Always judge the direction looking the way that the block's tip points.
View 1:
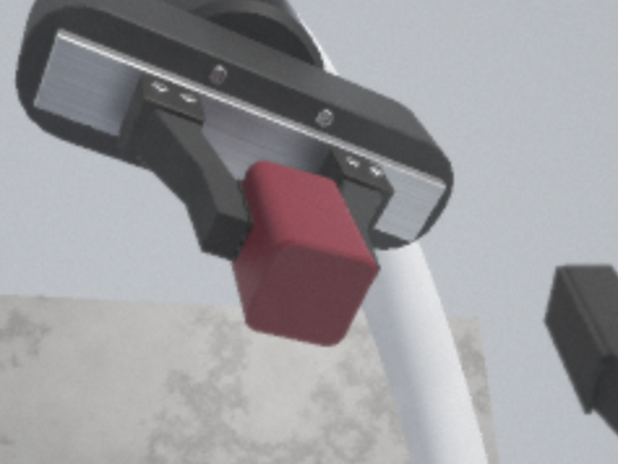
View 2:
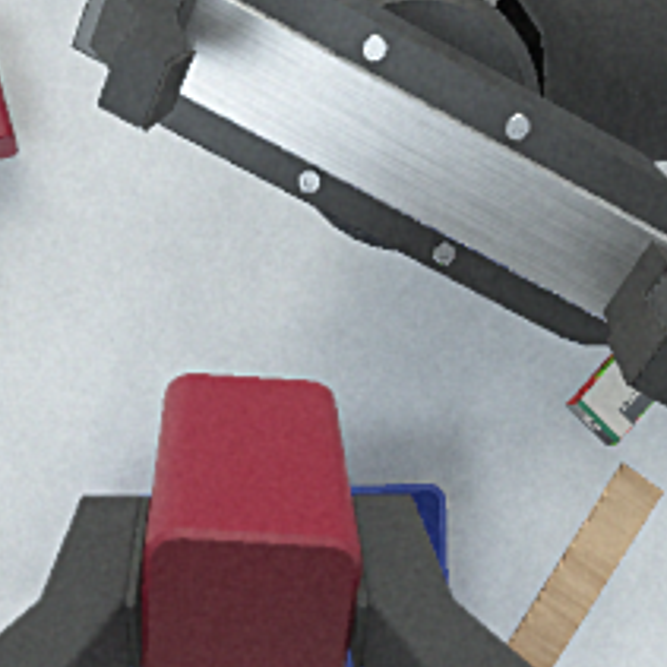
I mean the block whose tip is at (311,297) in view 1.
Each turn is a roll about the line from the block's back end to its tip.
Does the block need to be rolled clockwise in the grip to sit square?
No
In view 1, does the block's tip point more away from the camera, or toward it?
Toward
